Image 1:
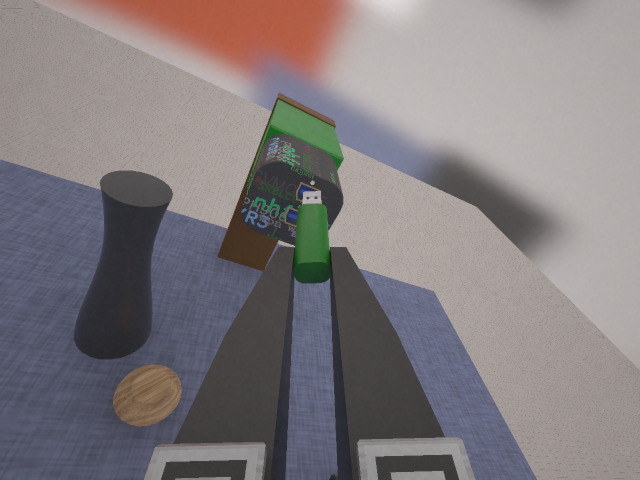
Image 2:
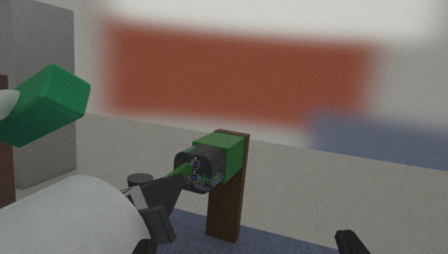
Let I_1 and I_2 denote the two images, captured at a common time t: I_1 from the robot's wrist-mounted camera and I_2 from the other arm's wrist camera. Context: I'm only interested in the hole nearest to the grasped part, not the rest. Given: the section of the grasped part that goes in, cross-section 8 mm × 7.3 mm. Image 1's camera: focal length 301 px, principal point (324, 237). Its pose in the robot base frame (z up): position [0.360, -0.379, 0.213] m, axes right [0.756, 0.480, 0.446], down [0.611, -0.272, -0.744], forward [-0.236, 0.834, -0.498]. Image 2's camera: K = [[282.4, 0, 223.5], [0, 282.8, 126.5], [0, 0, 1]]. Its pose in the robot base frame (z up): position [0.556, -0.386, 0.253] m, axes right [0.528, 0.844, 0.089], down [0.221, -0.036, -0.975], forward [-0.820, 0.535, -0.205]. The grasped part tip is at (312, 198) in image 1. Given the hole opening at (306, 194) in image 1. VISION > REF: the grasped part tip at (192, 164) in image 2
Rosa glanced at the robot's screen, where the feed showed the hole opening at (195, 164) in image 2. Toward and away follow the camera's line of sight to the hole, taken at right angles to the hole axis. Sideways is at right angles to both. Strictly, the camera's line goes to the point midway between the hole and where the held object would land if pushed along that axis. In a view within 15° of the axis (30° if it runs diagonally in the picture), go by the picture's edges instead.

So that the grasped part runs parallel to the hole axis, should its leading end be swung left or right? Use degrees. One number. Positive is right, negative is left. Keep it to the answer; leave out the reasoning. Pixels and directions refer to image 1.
-2

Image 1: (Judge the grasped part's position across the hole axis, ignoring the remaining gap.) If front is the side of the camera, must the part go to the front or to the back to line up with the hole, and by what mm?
To the back, 2.4 mm.

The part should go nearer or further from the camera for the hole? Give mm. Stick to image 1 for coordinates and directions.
Further, 2.4 mm.

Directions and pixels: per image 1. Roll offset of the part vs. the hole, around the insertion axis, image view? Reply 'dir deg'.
ccw 29

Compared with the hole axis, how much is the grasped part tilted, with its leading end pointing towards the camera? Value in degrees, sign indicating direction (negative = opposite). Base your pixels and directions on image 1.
4

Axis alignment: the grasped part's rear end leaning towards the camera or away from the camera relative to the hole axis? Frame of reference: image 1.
Away
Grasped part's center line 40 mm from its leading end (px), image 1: (312, 258)
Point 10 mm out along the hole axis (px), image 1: (306, 204)
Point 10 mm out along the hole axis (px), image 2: (190, 167)
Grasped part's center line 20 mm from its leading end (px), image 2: (182, 171)
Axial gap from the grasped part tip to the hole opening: 8.5 mm
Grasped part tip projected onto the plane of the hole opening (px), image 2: (196, 161)
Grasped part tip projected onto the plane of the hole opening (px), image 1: (311, 189)

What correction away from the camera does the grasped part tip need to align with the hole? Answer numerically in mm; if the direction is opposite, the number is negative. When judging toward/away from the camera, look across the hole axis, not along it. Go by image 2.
3.1
